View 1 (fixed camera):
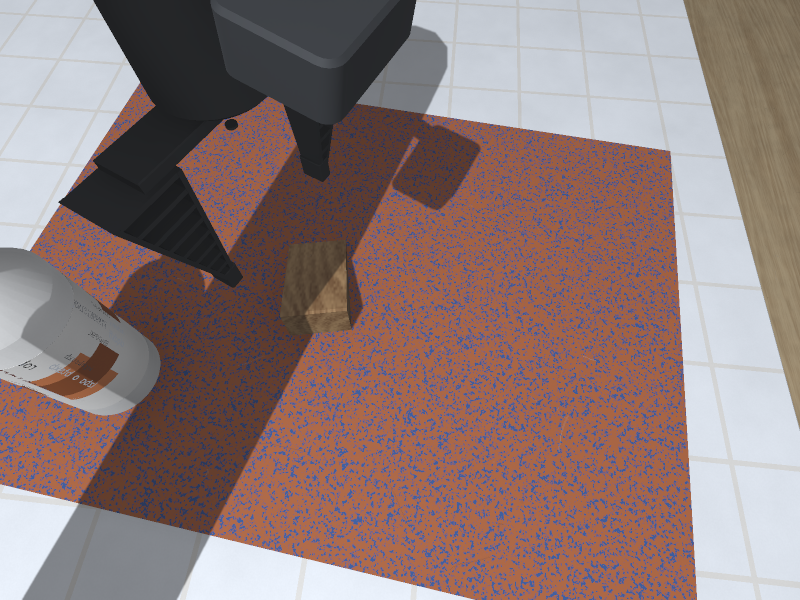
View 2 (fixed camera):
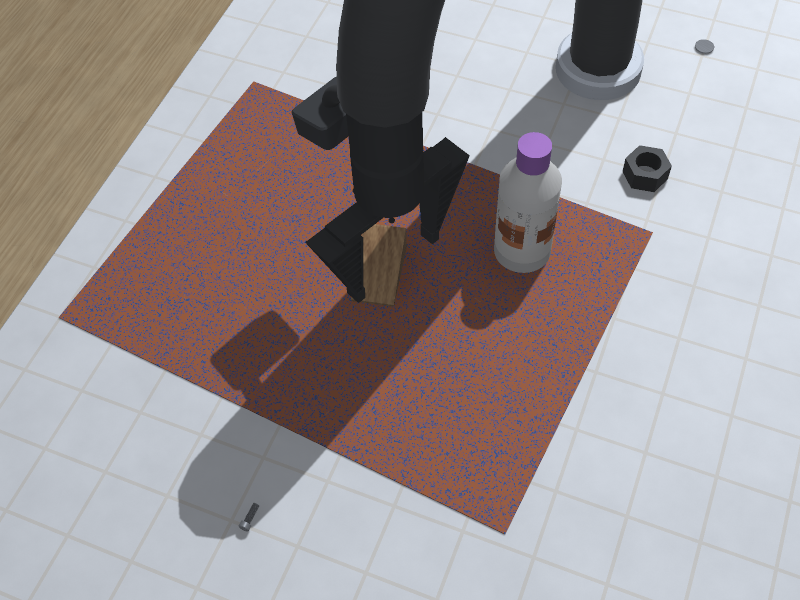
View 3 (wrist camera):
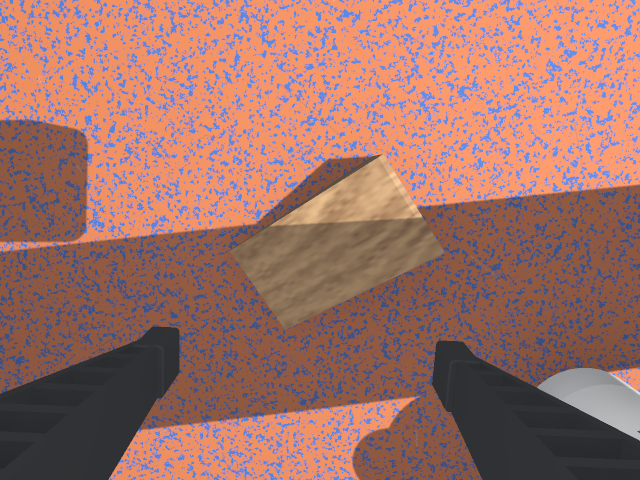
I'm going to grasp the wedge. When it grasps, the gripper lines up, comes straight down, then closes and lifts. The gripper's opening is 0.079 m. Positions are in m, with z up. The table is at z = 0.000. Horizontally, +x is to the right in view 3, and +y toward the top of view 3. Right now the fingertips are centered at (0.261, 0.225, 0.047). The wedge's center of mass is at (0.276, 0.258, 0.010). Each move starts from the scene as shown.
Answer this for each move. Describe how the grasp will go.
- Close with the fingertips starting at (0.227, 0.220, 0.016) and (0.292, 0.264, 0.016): A finger hits the wedge on the way in.
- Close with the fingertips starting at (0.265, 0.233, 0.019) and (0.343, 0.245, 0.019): It slips out of the fingers as they lift.
